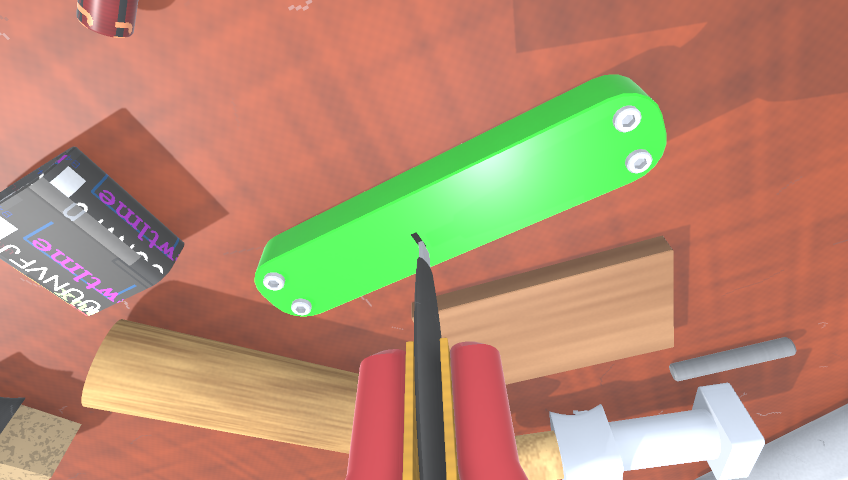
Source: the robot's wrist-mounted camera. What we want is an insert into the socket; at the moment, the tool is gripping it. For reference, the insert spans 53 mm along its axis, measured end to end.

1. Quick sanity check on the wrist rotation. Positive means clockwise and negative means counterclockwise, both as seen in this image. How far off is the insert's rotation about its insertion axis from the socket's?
6.7°
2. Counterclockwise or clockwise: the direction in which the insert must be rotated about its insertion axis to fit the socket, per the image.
counterclockwise
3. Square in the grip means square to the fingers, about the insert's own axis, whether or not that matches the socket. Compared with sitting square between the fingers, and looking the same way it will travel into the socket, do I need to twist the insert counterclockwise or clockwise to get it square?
clockwise
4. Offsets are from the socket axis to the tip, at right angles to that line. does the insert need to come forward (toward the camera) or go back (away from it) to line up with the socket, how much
forward, 0.8 mm
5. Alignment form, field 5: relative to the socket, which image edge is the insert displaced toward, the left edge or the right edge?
Right edge
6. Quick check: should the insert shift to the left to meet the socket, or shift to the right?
It should shift to the left.
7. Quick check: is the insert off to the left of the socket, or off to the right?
It's off to the right.
